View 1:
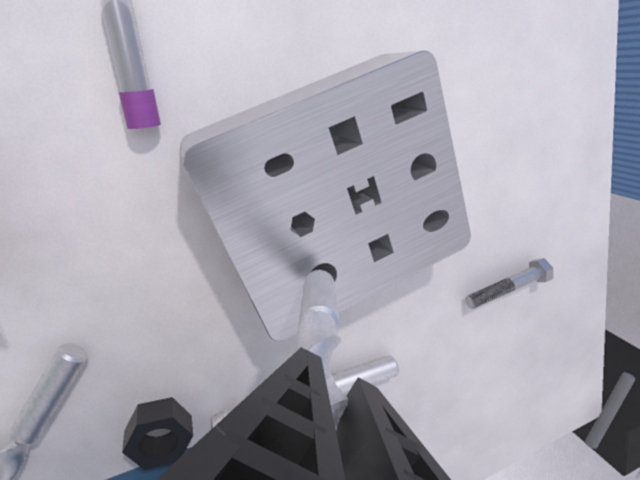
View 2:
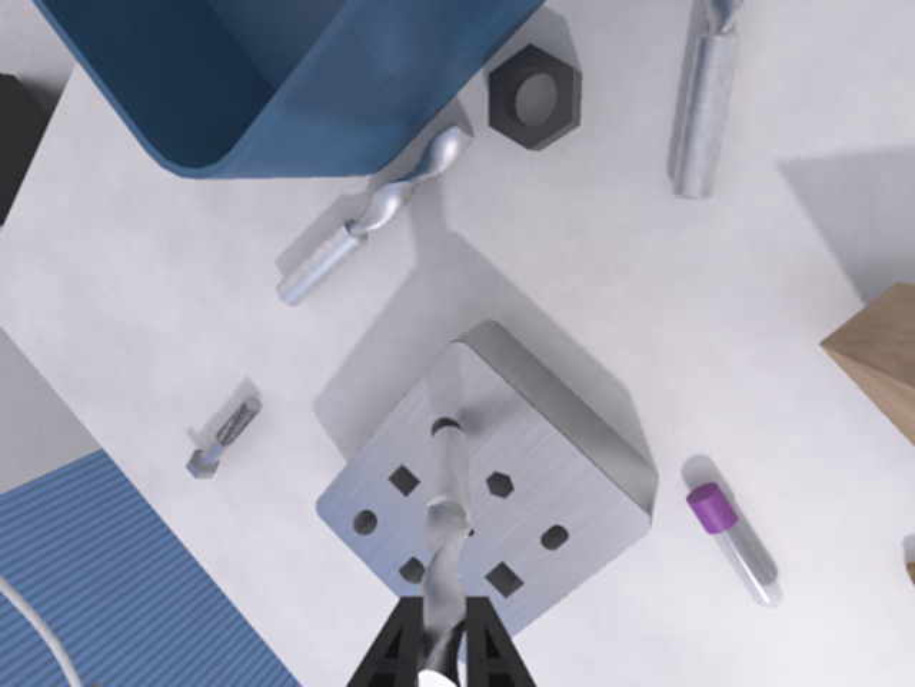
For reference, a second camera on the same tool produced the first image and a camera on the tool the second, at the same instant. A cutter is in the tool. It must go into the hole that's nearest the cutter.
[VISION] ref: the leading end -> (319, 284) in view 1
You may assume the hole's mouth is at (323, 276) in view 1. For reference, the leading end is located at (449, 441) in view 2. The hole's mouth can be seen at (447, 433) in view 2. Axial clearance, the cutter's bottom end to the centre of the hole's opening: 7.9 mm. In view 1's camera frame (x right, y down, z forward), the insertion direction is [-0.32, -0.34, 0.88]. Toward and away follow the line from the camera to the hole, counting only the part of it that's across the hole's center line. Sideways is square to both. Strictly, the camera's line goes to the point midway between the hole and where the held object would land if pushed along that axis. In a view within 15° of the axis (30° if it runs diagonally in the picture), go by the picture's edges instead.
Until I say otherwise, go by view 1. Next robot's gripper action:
Tilt the cutter's rear end 9 degrees right and 20 degrees to the far side, pivoting on its leading end. Move the cutter 3.0 mm right and 3.3 mm to the far side. Then push it straight in.
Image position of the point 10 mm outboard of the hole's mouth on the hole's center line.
(332, 287)
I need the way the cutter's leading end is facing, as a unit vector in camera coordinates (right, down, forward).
[0.00, -0.17, 0.99]
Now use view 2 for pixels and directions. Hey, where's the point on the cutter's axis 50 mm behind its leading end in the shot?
(447, 532)
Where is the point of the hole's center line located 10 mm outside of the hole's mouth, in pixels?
(434, 445)
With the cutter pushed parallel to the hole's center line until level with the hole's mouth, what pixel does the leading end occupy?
(459, 432)
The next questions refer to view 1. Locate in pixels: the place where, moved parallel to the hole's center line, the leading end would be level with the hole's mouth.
(312, 275)
